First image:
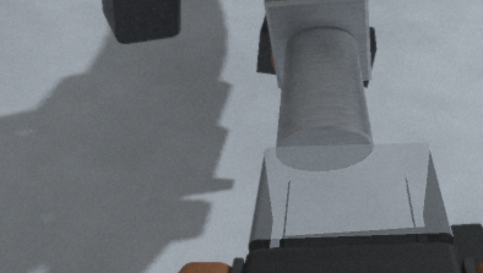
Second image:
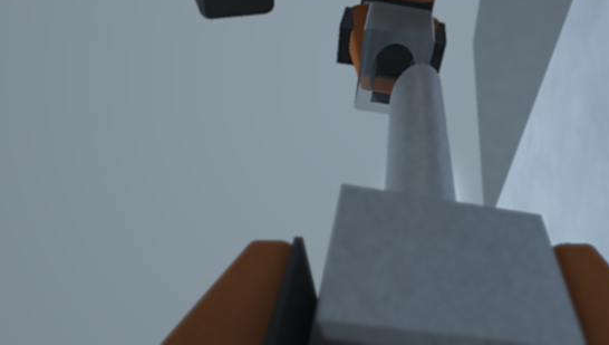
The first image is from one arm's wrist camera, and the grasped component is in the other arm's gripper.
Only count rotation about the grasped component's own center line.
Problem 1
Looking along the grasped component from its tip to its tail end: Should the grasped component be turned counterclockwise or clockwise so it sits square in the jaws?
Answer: Clockwise

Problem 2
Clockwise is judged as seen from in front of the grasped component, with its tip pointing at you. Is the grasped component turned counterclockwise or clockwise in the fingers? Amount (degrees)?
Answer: Counterclockwise, 14°
